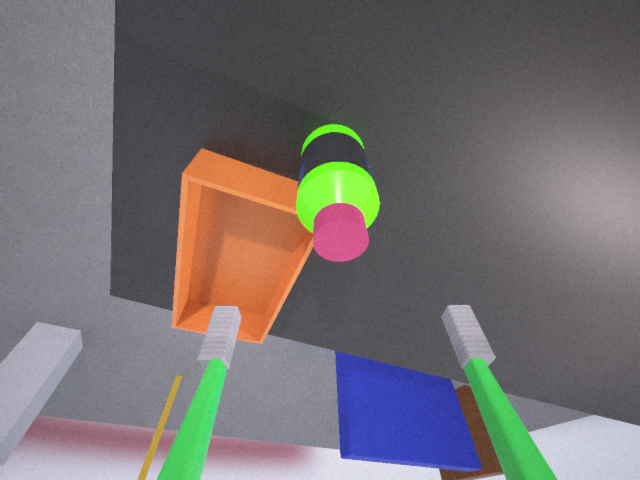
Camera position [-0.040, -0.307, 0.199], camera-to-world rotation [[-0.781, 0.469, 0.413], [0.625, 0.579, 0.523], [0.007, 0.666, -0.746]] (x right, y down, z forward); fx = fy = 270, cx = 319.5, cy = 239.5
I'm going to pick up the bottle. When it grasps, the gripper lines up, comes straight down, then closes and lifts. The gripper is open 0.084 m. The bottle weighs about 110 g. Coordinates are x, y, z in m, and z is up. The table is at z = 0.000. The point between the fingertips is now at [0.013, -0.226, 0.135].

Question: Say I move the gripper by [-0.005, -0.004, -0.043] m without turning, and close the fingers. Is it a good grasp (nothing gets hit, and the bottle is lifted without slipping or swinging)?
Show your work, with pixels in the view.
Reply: Open fingertips: [258, 231] and [420, 231]
Their height above the table: 0.092 m
Way in: clear.
The fingers overlap it by 0.007 m from their tips.
Width at the pads: 0.027 m
Once gripped, the pads press on it head-on.
Weight: about 110 g
Center of mass: [335, 184], 0.002 m horizontally from the middle of where it's gripped
The pads can hold that.
Answer: Yes
